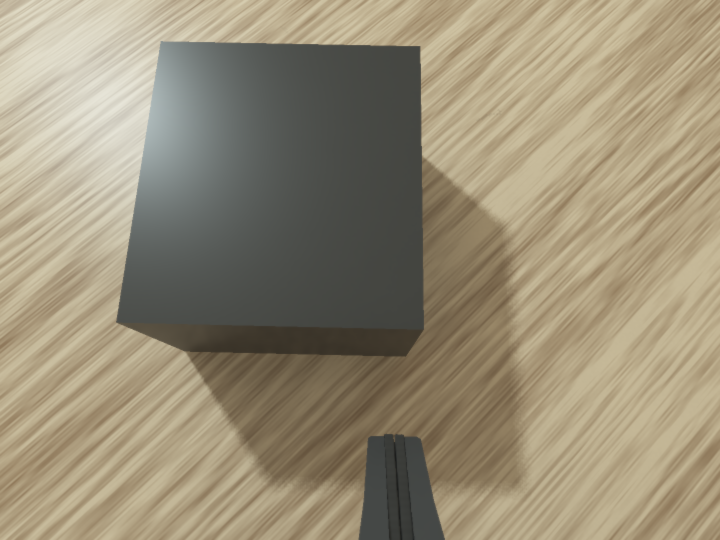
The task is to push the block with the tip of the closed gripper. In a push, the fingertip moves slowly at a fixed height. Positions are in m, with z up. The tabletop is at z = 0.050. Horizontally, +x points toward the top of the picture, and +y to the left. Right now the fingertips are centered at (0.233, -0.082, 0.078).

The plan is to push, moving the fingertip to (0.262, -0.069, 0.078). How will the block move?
It slides along with almost no turn.
